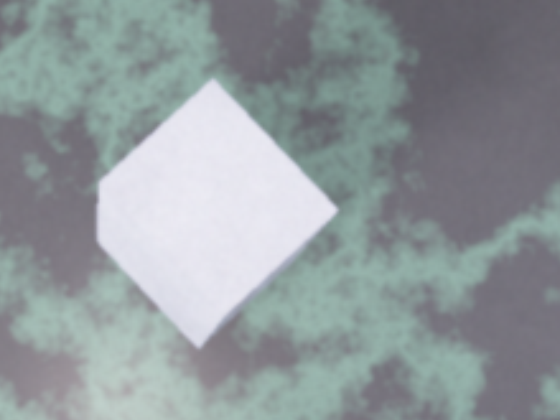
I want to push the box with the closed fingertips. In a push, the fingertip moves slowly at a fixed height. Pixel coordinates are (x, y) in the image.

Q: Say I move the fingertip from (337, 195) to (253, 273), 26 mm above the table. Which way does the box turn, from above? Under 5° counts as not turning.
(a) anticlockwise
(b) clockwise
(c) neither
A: b
